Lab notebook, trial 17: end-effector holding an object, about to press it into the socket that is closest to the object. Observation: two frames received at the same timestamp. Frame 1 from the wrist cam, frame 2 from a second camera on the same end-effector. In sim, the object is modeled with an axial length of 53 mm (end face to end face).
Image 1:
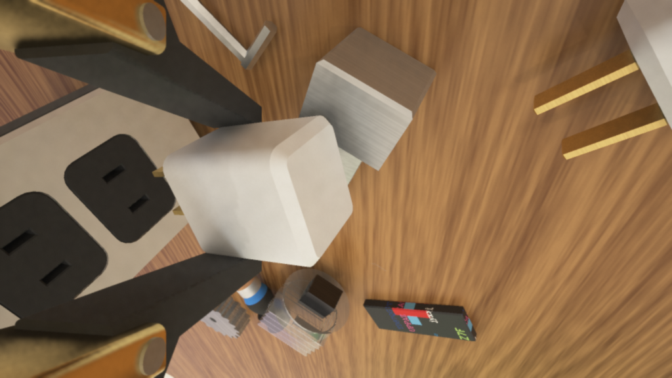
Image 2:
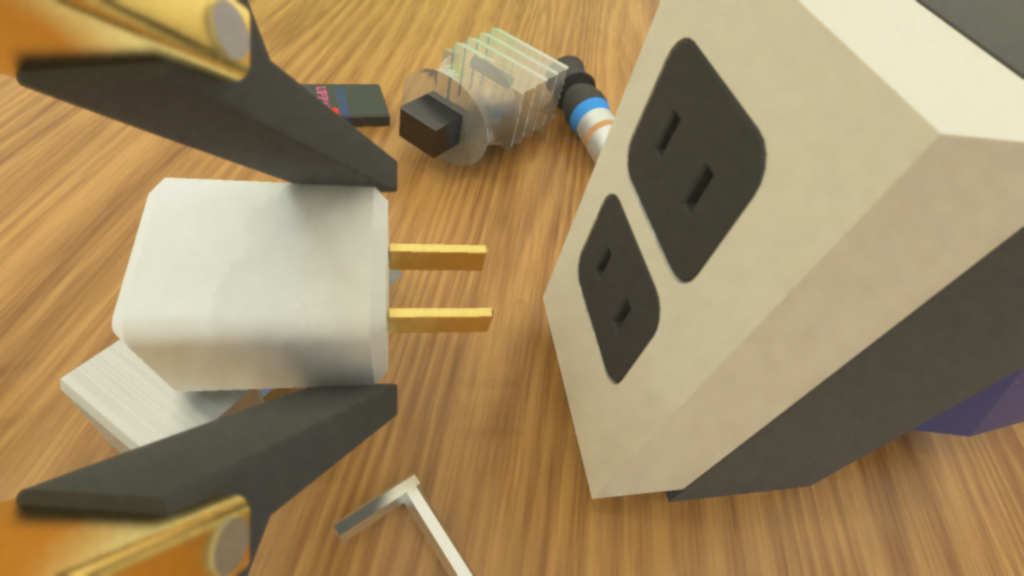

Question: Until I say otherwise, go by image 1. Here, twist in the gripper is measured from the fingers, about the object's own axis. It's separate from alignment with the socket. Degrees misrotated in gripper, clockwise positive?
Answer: -30°
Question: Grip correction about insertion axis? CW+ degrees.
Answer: +30°
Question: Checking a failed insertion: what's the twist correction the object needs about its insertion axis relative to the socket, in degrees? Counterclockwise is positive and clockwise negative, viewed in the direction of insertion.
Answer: 9°
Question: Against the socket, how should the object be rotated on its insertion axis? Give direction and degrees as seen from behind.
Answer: Anticlockwise 9°
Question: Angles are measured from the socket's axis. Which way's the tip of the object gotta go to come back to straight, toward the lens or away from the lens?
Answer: Away
